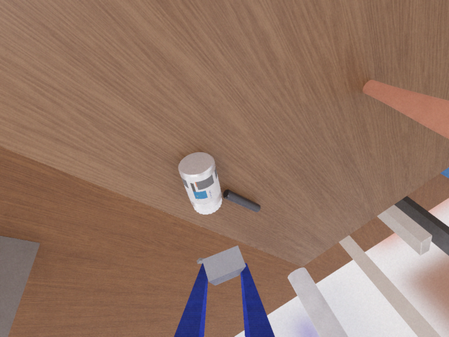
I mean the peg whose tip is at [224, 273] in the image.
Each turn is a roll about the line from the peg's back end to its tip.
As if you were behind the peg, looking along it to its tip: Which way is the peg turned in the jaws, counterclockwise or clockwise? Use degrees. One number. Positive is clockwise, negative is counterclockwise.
-21
